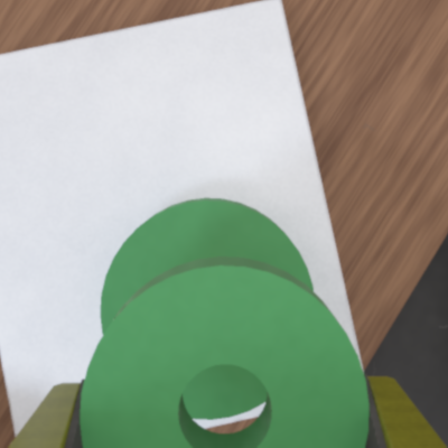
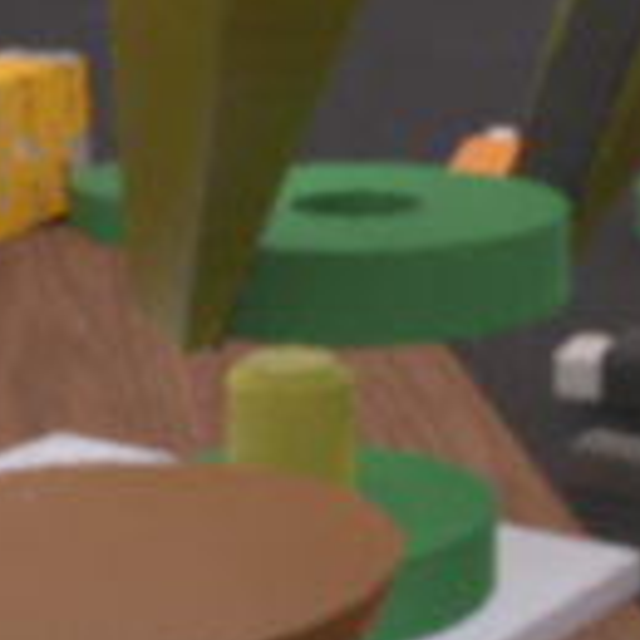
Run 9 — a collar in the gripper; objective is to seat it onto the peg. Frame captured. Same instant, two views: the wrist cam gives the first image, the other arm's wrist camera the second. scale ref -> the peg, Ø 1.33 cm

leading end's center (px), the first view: (224, 389)
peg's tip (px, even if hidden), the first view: (206, 329)
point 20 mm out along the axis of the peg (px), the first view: (203, 364)
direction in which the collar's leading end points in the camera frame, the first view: [-0.02, 0.07, 1.00]
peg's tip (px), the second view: (288, 359)
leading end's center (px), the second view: (359, 295)
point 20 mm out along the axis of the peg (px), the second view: (282, 175)
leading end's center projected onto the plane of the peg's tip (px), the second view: (361, 366)
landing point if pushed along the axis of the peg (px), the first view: (224, 374)

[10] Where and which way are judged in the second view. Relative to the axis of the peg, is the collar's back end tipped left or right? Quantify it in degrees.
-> 0°

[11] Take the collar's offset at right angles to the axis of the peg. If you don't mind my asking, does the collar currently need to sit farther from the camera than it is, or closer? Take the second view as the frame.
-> farther

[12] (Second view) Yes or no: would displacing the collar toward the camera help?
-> No

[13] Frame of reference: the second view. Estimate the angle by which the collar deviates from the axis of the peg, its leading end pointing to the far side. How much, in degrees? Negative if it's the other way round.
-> 0

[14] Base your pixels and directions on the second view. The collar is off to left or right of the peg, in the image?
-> Right

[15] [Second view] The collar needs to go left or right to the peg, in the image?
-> Left

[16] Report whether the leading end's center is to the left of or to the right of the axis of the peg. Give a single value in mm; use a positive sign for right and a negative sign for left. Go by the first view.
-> 3.6
